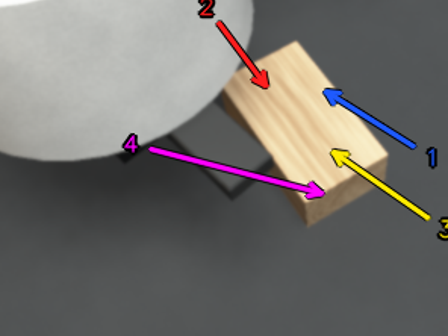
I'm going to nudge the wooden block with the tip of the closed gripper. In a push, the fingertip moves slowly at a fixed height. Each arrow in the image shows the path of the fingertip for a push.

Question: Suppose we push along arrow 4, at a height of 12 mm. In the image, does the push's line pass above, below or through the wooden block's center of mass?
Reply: Below it

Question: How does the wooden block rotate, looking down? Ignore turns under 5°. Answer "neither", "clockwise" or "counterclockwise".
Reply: counterclockwise
